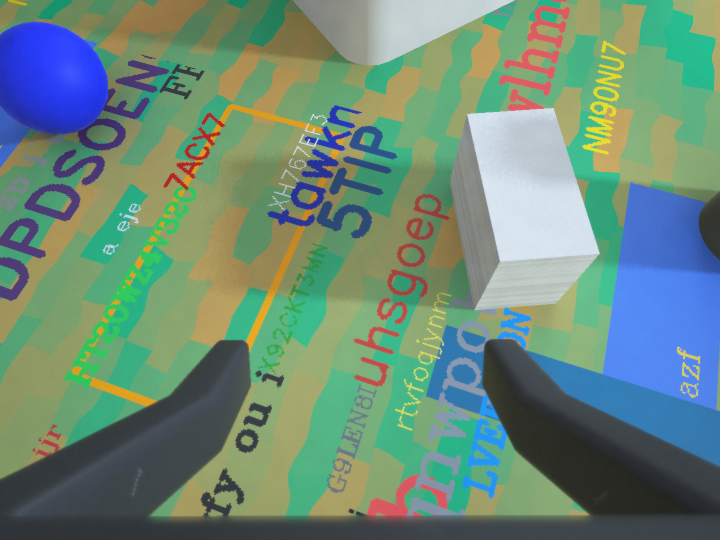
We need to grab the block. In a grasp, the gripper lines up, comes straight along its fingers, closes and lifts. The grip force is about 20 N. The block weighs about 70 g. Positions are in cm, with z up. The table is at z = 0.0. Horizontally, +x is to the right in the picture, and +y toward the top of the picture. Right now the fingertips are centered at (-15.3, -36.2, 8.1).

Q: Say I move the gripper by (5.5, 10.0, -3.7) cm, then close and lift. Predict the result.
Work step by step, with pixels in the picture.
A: Open fingertips: (453, 114) and (590, 113)
Their height above the table: 4.5 cm
Way in: clear.
The fingers overlap it by 0.1 cm from their tips.
They meet a corner or a slope.
That's too steep for friction to hold.
Answer: It slips out as the fingers close.
